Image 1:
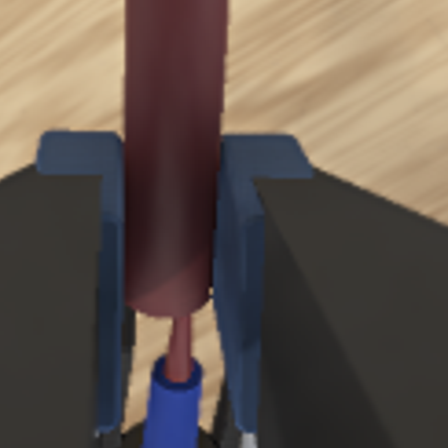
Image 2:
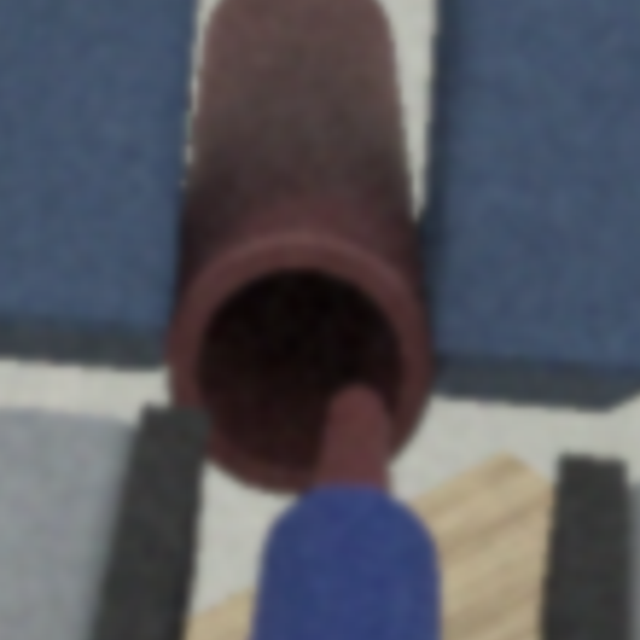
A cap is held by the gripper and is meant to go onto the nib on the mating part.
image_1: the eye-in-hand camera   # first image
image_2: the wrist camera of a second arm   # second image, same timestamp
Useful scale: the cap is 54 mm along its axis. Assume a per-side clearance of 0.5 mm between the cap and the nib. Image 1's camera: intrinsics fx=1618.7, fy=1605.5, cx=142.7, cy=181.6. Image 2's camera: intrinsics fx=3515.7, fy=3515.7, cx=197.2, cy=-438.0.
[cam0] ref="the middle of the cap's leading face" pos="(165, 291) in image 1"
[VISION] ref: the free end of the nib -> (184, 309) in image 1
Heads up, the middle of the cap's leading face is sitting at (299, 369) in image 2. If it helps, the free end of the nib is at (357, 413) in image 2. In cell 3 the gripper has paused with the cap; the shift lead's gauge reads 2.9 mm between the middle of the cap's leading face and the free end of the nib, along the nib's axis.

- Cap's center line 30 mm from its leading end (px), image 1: (175, 58)
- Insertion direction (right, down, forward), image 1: [-0.05, 0.72, 0.70]
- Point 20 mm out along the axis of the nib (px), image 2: (369, 190)
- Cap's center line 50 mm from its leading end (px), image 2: (298, 68)
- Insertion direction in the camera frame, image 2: [-0.07, 0.23, -0.97]
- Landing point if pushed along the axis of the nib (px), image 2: (296, 405)
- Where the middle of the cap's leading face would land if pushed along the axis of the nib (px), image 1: (164, 308)
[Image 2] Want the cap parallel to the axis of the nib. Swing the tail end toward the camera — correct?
Yes
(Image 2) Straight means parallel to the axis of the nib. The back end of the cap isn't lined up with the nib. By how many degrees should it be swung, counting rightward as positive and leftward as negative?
+1.8°
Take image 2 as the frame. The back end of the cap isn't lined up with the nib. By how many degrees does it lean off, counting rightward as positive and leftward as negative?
-1.8°
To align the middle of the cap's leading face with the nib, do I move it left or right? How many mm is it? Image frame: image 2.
Right, 2.2 mm
